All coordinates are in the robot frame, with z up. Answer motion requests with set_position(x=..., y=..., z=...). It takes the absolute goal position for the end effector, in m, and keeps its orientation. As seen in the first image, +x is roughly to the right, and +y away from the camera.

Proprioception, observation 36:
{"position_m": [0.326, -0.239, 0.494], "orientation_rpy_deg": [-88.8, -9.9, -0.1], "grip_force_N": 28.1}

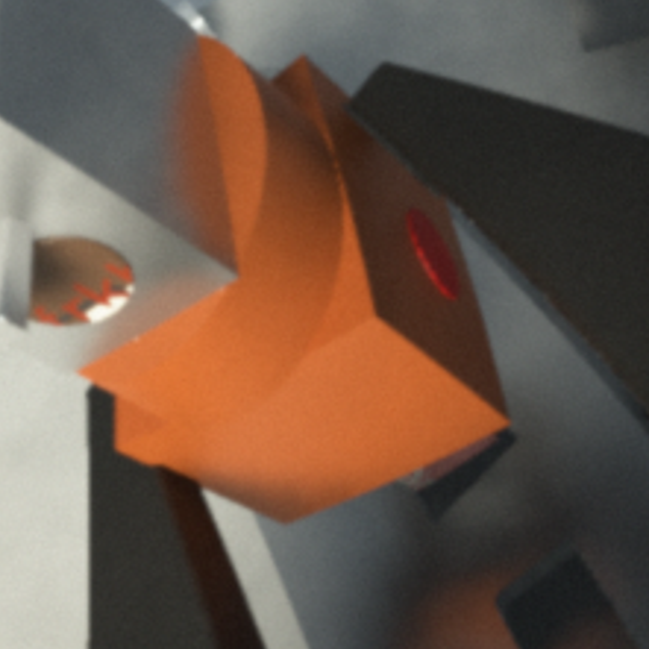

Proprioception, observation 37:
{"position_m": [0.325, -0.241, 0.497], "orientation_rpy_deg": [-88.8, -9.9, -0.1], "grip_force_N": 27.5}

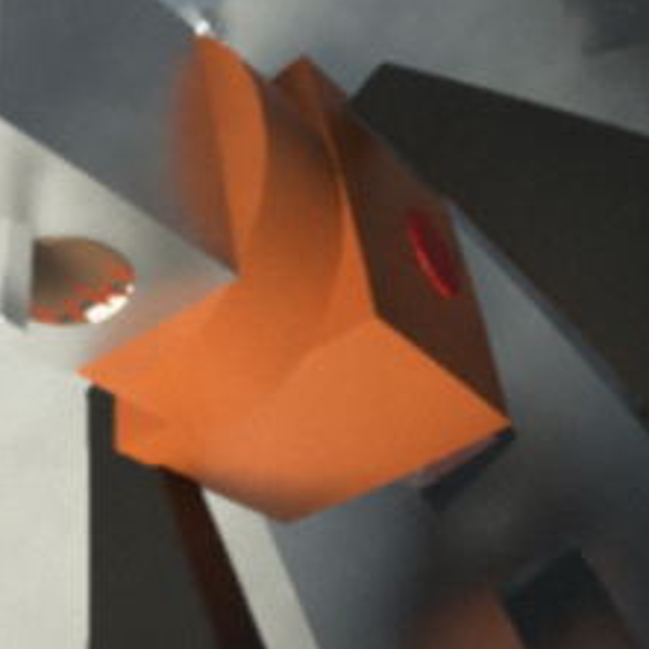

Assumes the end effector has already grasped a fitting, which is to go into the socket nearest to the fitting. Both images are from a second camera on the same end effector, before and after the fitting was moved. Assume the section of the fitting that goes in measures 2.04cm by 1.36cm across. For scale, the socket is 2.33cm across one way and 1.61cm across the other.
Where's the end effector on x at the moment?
0.325 m
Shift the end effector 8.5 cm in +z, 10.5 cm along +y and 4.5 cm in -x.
set_position(x=0.280, y=-0.136, z=0.582)
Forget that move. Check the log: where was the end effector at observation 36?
[0.326, -0.239, 0.494]
